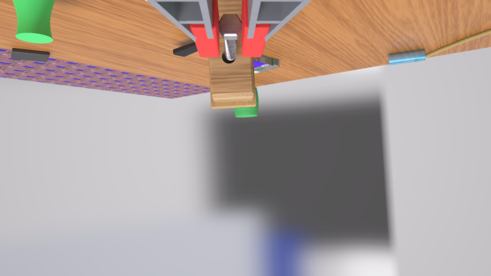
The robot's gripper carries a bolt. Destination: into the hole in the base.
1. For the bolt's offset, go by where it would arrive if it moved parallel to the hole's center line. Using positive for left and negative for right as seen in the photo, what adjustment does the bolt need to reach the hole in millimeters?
+1 mm

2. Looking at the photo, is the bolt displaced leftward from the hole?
No

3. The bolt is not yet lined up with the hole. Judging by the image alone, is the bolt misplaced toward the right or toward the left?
Toward the right

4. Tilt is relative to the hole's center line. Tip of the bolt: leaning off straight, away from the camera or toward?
Toward

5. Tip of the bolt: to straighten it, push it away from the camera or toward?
Away
